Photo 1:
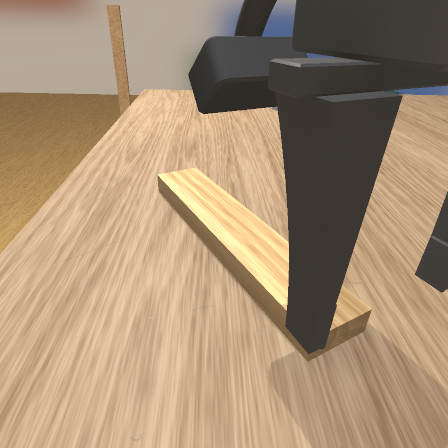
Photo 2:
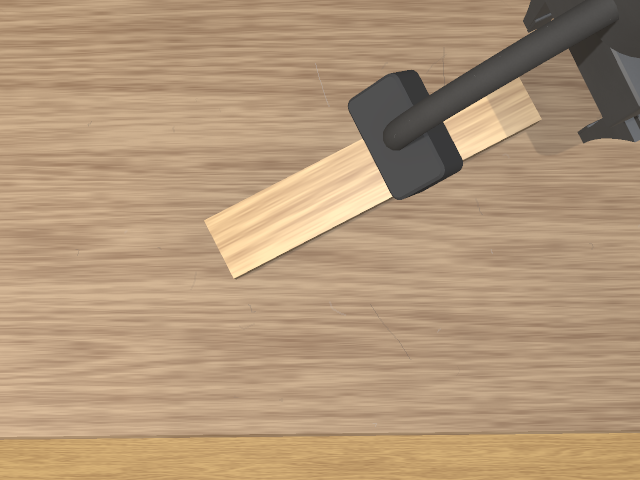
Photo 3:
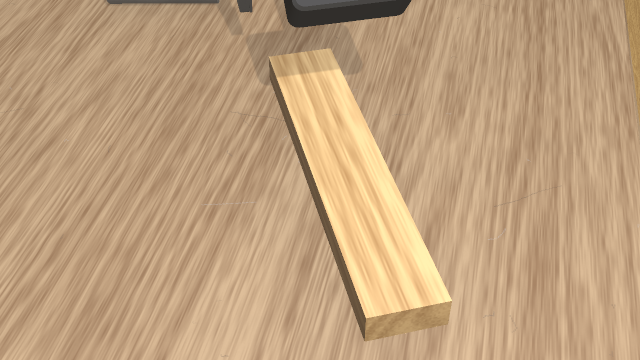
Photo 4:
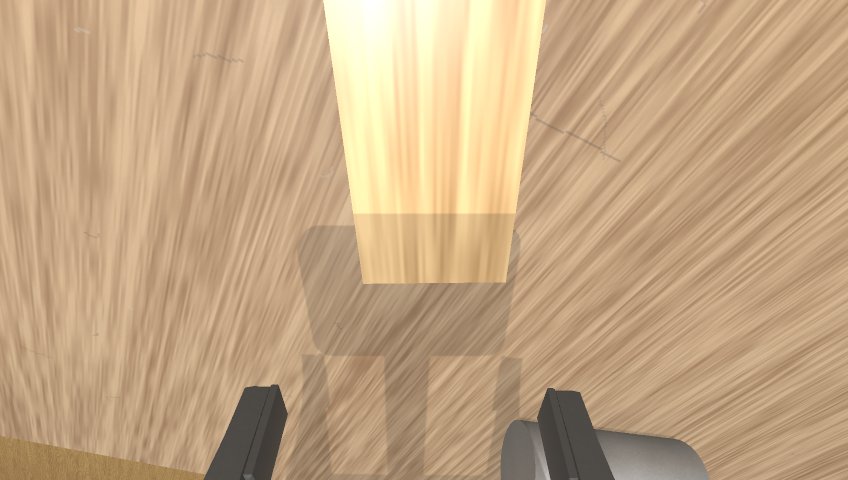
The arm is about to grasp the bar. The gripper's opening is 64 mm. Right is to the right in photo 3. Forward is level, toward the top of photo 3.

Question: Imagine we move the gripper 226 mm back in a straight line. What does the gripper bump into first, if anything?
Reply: Nothing
